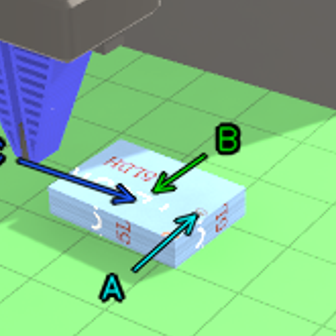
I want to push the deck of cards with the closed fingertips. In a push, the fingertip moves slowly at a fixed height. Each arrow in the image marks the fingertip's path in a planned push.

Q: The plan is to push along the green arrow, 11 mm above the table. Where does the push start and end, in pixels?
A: From (204, 156) to (155, 190)

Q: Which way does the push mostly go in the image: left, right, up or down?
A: left

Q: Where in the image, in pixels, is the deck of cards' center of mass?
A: (146, 200)

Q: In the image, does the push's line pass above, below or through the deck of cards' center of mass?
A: Through it

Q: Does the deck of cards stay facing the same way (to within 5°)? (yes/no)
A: yes
